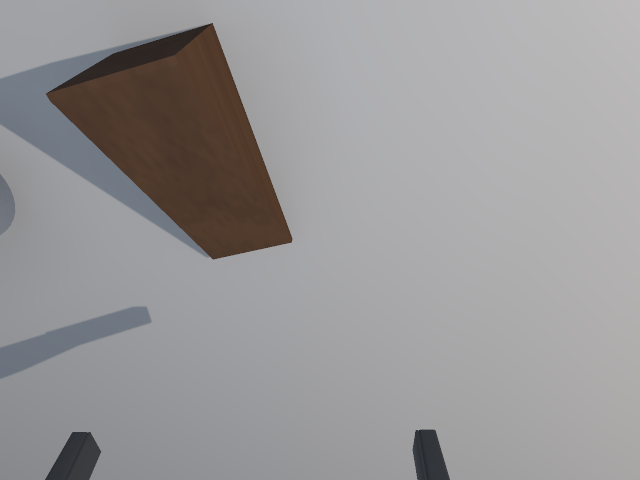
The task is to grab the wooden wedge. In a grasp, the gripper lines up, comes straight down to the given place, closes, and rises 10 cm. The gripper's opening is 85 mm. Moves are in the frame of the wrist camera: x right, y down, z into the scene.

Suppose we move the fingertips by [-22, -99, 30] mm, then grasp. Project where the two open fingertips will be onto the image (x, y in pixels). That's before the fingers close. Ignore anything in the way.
[75, 105] and [328, 98]

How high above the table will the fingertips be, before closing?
9 mm

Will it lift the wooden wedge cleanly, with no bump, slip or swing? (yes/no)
yes

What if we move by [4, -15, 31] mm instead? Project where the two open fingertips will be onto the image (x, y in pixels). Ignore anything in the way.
[152, 357] and [406, 354]

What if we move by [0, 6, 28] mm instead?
[137, 422] and [396, 420]
